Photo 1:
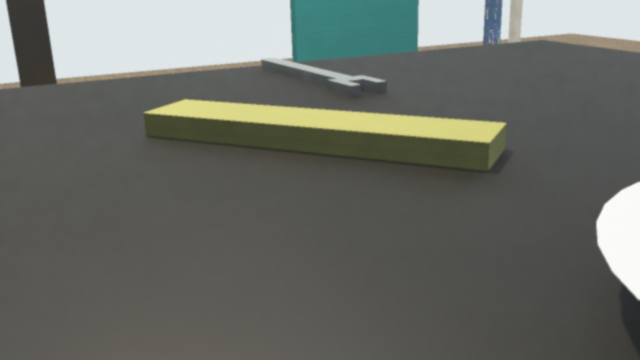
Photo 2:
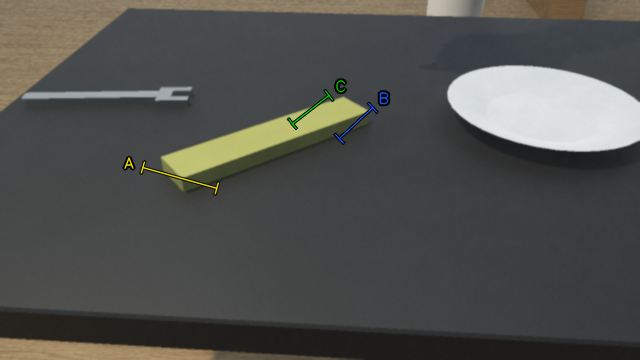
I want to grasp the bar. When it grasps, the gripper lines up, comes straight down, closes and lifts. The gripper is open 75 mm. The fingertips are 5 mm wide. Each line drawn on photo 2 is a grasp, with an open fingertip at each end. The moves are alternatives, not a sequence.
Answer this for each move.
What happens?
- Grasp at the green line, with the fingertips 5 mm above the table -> A finger hits the bar on the way in.
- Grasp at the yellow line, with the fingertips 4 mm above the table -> It slips out as the fingers close.
